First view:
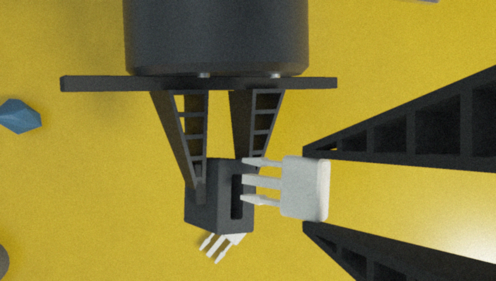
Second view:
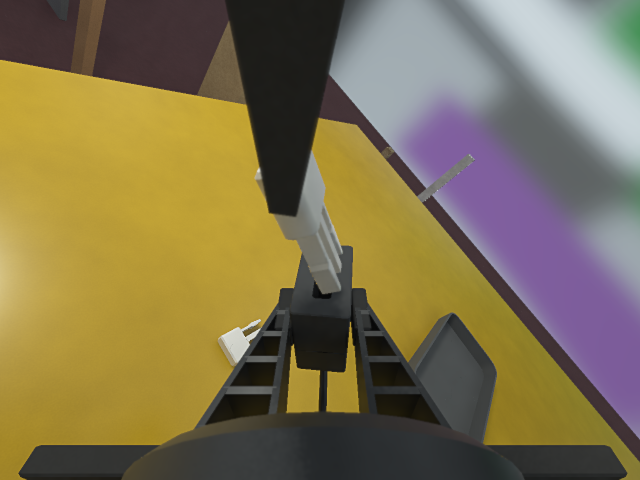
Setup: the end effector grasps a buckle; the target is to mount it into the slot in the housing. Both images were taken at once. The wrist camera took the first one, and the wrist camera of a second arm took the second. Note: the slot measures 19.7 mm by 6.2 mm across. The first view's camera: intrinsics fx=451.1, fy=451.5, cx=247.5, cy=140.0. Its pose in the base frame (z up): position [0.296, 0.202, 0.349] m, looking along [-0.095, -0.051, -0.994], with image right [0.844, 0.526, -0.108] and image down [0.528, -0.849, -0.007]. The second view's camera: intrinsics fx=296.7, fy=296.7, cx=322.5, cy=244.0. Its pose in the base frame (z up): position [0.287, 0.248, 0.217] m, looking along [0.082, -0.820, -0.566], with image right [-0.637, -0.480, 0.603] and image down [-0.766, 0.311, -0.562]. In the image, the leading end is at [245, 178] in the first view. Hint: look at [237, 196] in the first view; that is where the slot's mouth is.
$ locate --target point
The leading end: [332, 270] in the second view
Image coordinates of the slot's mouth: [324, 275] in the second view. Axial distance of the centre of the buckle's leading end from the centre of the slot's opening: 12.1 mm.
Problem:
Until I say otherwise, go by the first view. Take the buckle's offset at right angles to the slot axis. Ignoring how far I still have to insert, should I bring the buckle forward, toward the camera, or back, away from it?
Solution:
I should bring it back.
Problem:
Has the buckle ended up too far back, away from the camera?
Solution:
No
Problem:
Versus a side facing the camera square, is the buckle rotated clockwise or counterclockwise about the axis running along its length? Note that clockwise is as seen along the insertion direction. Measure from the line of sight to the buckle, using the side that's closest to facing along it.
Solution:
counterclockwise
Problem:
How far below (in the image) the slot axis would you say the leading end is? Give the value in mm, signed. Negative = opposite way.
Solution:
-8.2
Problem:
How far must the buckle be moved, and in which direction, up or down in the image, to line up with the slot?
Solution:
8.2 mm down
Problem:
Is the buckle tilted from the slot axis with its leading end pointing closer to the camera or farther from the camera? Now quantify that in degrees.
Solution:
19° closer
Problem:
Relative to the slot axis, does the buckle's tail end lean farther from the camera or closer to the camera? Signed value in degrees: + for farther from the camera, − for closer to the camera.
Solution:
19
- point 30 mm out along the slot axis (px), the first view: [276, 205]
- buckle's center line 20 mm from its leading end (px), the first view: [285, 184]
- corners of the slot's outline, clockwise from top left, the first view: [231, 174], [243, 174], [242, 219], [230, 220]
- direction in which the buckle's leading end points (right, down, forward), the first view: [-0.77, -0.07, 0.64]
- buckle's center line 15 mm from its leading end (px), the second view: [315, 229]
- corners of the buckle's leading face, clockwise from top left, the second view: [326, 253], [342, 250], [340, 290], [321, 294]
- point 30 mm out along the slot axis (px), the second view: [324, 200]
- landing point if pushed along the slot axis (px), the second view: [332, 297]
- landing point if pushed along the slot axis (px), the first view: [230, 176]
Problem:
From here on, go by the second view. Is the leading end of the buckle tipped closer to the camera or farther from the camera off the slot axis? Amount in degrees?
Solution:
5° closer
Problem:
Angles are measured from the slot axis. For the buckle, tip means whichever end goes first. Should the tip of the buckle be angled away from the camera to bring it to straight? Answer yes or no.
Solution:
yes
